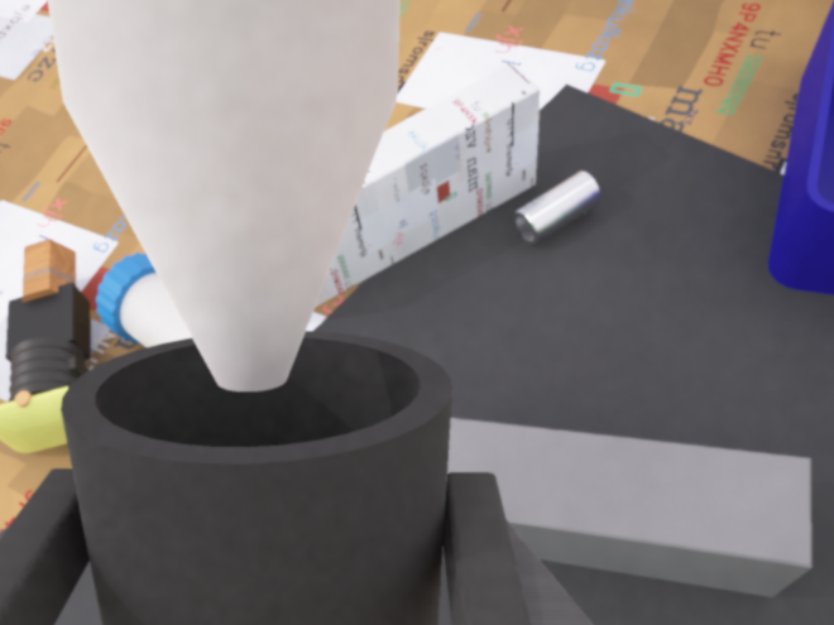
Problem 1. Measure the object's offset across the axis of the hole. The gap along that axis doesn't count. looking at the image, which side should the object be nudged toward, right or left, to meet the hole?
right
